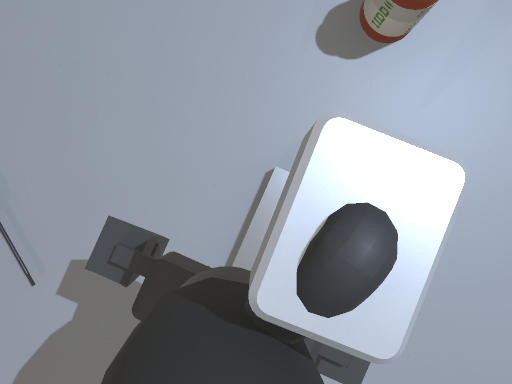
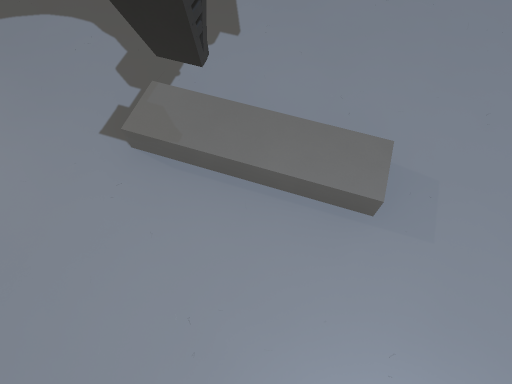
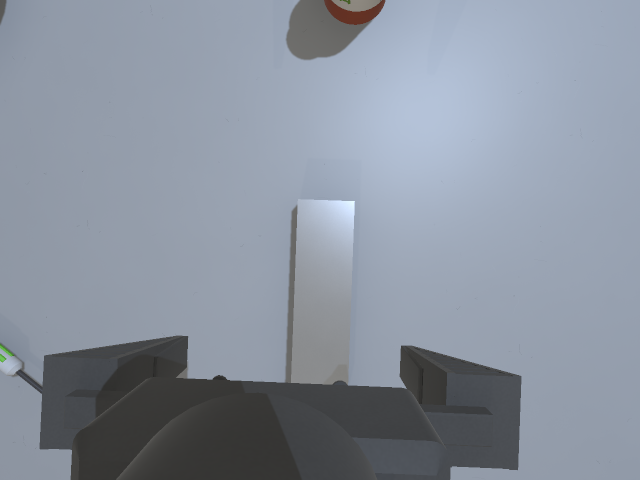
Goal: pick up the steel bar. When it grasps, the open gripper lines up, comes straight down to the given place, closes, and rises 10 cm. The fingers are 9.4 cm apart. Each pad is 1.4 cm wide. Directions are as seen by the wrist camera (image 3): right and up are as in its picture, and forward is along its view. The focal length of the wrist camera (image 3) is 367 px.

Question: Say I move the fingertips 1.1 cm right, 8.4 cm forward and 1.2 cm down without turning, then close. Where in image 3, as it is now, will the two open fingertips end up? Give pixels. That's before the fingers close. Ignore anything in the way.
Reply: [248, 331] and [388, 337]

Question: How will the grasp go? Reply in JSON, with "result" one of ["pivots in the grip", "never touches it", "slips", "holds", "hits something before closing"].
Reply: {"result": "holds"}

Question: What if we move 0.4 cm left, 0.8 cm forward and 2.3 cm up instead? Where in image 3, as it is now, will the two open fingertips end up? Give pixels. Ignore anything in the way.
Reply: [186, 297] and [388, 305]

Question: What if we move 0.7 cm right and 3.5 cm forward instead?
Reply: [223, 331] and [398, 339]

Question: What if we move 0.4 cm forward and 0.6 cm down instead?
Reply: [191, 362] and [398, 370]

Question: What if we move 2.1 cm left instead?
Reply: [140, 351] and [352, 360]

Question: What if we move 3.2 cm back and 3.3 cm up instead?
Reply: [155, 287] and [419, 298]

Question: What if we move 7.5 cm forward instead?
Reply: [229, 316] and [374, 322]

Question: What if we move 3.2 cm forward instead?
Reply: [209, 333] and [386, 340]
